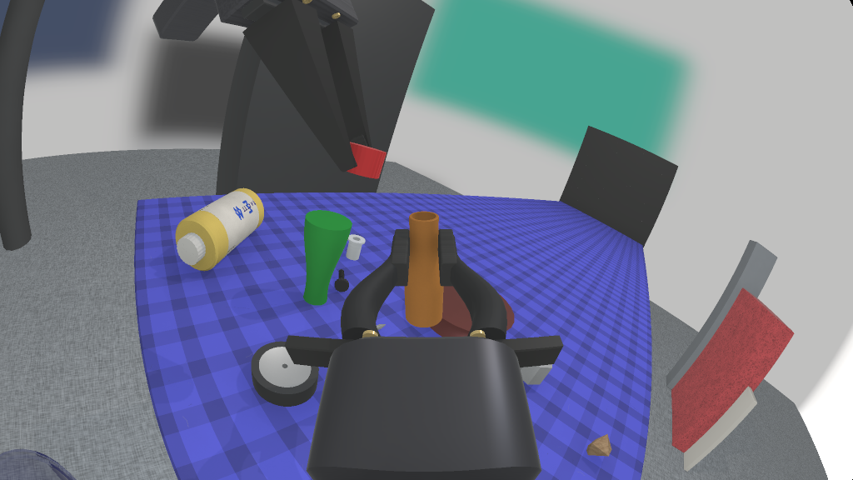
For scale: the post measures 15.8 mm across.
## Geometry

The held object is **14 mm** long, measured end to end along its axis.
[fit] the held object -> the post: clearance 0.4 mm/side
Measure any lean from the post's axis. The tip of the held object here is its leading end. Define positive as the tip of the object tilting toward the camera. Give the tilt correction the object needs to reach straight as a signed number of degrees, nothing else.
-6
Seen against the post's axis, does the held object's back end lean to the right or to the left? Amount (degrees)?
19 deg right
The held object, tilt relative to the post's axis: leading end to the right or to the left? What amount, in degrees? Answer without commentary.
19 deg left
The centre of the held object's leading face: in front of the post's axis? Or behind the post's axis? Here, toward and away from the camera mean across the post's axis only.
behind
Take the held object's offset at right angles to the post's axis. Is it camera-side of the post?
No.
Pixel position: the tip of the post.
(423, 216)
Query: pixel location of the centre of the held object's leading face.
(359, 172)
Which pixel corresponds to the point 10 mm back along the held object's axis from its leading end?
(364, 154)
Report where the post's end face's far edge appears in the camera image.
(422, 211)
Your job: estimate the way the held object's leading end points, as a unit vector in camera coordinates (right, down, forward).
[-0.31, 0.91, 0.27]
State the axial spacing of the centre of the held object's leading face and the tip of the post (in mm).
23
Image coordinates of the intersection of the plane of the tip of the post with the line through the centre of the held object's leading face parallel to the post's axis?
(362, 212)
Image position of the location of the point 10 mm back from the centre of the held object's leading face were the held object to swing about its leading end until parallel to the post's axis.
(358, 154)
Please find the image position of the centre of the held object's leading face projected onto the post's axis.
(423, 174)
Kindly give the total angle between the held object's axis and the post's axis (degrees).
20
